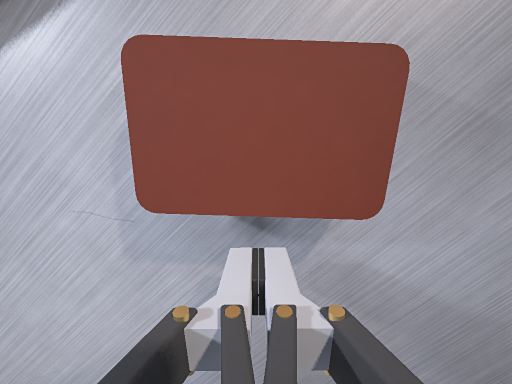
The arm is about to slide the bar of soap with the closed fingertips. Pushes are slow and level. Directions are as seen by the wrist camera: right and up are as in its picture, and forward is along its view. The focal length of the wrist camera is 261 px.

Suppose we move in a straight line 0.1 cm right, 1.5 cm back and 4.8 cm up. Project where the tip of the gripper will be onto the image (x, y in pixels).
(260, 150)

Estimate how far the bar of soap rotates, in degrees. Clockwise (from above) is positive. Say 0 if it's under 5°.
0

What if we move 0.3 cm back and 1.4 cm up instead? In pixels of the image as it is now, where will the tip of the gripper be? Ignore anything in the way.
(258, 233)

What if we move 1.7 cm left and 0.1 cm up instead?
(220, 262)

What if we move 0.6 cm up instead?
(258, 251)
